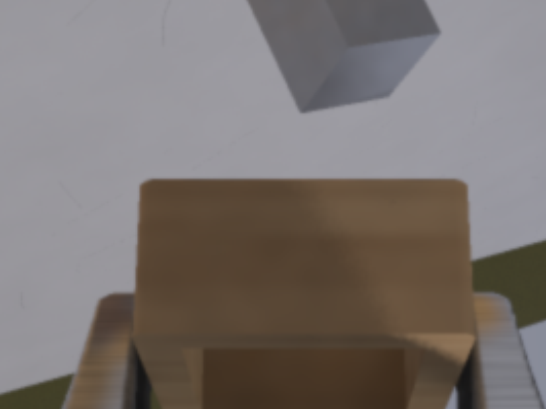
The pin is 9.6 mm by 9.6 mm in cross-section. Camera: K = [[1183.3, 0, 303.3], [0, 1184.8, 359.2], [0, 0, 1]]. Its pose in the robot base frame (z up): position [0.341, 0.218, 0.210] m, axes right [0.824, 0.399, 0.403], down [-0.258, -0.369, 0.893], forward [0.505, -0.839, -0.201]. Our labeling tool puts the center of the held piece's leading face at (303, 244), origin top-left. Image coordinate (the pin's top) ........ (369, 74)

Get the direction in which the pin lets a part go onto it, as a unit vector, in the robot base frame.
[0.00, 0.00, -1.00]
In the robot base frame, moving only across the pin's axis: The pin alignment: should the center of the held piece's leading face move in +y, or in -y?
+y
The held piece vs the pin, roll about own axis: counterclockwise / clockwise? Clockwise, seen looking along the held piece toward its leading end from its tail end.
counterclockwise
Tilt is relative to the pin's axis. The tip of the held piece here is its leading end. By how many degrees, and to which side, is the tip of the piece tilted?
22.1° to the right
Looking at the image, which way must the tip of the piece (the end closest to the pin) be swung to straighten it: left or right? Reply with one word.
left
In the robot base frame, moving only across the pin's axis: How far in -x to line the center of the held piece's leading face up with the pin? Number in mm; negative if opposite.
-1.3
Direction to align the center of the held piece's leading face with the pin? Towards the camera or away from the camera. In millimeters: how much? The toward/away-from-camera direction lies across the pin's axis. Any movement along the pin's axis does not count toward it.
towards, 13.9 mm
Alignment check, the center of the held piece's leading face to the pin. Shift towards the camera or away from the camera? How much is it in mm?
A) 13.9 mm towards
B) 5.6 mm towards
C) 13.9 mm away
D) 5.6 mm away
A
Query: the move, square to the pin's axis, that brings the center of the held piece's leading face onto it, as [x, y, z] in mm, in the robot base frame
[1.3, 18.3, 0.0]
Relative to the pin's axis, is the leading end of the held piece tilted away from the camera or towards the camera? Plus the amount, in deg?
away, 10.4°
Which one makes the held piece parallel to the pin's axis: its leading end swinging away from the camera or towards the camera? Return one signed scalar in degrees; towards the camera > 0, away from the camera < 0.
10.4
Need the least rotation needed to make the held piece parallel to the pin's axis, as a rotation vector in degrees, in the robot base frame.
[-5, 24, 0]
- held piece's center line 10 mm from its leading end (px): (303, 342)
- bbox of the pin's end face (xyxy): [300, 33, 441, 113]
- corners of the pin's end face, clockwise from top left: (348, 47), (441, 33), (388, 97), (300, 113)
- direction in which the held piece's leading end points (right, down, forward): [0.00, -0.95, 0.31]
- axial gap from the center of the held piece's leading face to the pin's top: 6.8 mm
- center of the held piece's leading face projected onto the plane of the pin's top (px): (275, 183)
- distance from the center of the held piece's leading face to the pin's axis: 18.3 mm
